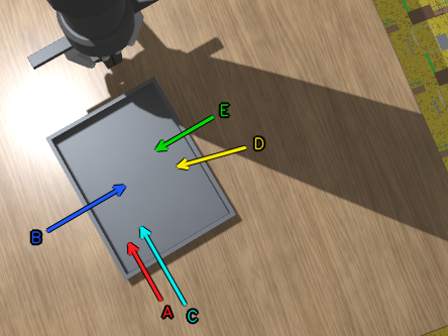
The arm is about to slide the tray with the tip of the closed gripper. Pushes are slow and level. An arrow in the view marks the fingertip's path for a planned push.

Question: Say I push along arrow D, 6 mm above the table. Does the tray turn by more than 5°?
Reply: No.
